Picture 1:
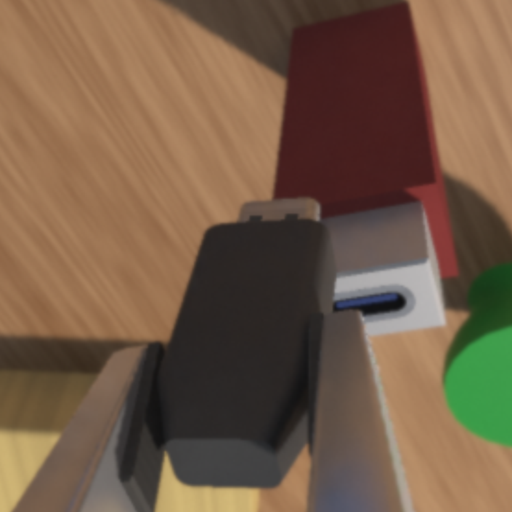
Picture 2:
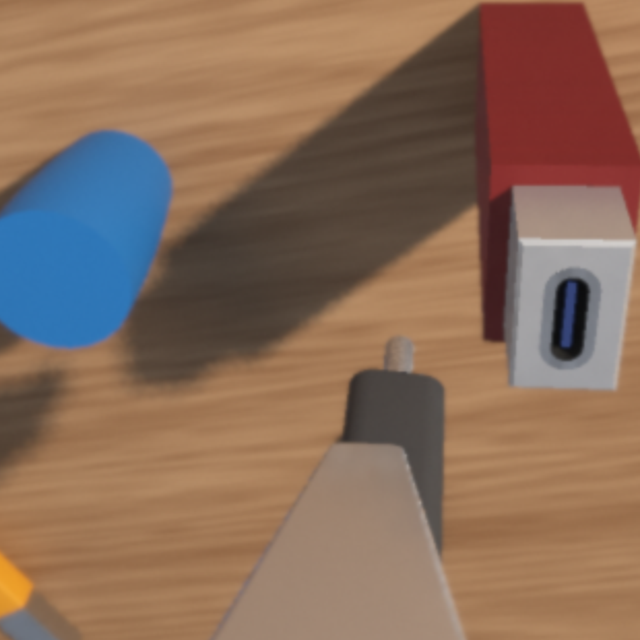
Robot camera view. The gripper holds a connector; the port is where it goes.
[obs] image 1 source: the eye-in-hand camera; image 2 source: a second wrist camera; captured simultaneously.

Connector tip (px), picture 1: (280, 207)
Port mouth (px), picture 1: (366, 305)
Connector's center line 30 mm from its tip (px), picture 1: (227, 444)
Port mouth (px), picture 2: (569, 320)
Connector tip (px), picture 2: (396, 369)
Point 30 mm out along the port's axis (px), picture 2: (615, 582)
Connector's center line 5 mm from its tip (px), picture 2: (393, 406)
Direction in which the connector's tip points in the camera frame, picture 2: [0.09, -0.59, 0.80]
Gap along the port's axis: 0 mm
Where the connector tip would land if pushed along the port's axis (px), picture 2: (396, 367)
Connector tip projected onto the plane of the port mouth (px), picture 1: (280, 205)

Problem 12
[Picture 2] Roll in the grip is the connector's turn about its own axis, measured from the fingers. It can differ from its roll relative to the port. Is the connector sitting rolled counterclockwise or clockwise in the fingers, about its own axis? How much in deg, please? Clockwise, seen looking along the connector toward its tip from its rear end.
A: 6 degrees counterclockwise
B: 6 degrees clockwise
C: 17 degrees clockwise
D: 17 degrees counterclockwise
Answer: B

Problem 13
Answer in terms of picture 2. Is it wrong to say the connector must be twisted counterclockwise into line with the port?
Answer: No

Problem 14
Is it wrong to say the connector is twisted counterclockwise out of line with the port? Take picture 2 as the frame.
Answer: Yes

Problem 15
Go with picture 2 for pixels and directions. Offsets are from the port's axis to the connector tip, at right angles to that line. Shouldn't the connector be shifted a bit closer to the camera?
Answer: Yes

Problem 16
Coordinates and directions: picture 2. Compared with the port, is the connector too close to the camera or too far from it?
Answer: Too far

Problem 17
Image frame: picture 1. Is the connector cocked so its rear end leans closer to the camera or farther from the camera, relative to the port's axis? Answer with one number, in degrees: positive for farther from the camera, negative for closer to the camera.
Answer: 1

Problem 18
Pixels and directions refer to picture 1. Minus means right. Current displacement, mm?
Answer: 9 mm
